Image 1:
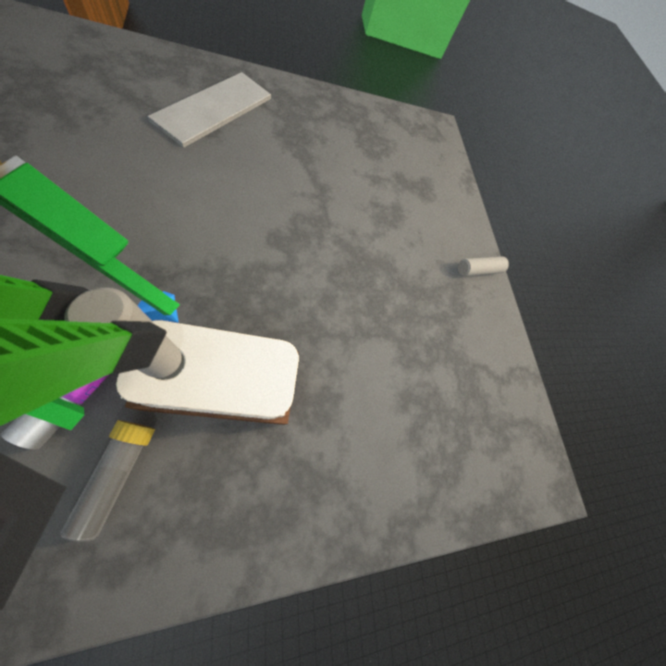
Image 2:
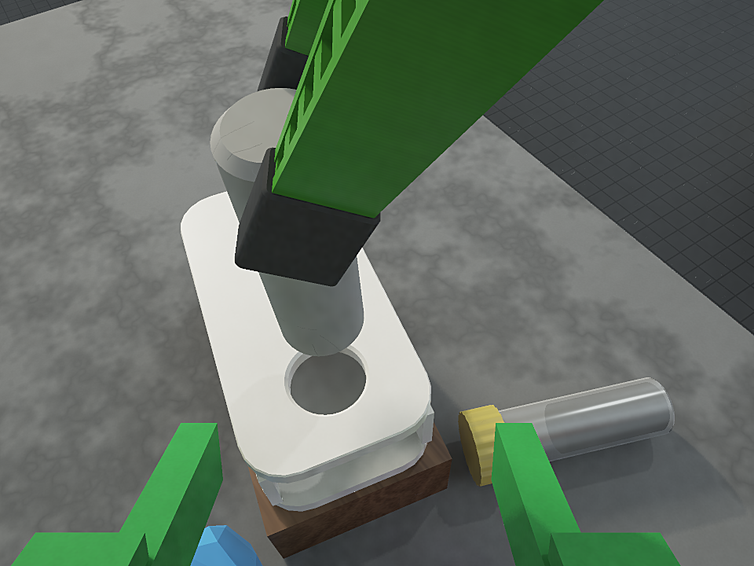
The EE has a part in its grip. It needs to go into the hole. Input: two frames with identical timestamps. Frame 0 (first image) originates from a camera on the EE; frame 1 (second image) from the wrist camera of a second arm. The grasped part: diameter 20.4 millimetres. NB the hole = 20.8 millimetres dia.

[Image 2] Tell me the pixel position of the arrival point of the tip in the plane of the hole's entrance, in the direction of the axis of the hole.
(331, 360)

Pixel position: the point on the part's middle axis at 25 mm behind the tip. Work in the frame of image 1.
(142, 345)

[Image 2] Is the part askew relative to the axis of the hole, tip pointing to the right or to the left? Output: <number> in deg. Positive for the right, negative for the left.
+1

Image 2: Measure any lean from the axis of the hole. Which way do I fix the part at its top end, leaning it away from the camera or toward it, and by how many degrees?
Away from the camera, 4°

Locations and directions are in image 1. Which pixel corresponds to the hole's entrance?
(165, 362)

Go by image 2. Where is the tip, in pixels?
(323, 321)

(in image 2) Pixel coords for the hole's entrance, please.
(326, 376)

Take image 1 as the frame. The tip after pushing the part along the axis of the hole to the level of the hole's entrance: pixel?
(171, 367)

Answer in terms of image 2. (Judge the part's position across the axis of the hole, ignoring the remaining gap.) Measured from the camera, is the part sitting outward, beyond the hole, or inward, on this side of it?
Outward

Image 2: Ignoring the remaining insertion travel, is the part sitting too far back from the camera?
Yes.

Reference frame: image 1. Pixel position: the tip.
(162, 360)

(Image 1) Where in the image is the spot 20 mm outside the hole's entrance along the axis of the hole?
(154, 354)

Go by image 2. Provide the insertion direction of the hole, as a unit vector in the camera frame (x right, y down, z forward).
[0.04, 0.60, 0.80]

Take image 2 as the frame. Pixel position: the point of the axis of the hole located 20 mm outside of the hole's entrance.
(317, 336)

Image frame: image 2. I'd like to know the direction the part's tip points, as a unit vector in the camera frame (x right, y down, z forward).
[0.04, 0.53, 0.84]

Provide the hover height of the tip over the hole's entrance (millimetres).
19 mm

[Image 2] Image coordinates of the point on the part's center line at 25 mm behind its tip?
(308, 263)

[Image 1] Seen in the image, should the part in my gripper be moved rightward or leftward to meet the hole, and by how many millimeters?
Leftward, 4 mm

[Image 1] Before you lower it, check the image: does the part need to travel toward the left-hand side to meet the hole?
Yes

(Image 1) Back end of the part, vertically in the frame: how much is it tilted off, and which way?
2°, up
